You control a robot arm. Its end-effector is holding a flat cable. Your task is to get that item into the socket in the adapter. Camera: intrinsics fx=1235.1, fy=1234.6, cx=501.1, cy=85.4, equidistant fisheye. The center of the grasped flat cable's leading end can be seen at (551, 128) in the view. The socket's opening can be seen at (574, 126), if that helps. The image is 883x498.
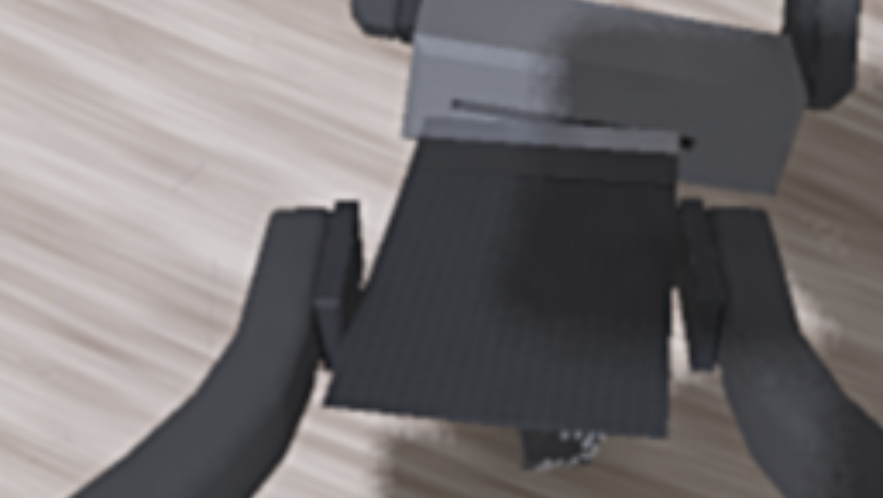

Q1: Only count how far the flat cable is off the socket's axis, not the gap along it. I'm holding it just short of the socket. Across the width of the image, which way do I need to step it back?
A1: To the right.

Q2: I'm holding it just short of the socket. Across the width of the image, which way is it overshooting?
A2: To the left.

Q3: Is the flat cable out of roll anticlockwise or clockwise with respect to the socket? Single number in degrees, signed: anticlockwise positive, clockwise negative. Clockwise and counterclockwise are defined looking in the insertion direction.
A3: 10

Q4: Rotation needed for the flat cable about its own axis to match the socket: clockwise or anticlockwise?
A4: Clockwise

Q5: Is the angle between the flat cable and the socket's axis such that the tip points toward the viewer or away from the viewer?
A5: Away

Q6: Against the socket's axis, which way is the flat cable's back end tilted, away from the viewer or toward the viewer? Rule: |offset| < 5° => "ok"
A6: ok

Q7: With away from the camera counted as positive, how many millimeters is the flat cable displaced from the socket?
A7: -3 mm

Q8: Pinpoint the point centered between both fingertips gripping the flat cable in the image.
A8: (519, 233)

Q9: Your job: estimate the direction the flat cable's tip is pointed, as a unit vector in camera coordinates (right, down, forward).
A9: [0.14, -0.48, 0.87]

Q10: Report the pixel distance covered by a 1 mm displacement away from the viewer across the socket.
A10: 7.7

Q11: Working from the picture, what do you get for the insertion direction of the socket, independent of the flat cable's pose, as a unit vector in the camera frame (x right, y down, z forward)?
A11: [0.05, -0.52, 0.85]

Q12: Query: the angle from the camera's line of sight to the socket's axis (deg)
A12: 33°

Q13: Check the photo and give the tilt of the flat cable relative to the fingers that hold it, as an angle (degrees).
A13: 7°

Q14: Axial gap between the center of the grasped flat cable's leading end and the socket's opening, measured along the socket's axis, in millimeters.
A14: 6 mm

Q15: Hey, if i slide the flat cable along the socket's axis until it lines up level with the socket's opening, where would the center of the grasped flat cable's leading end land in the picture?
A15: (552, 99)

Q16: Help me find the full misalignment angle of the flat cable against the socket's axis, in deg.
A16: 5°
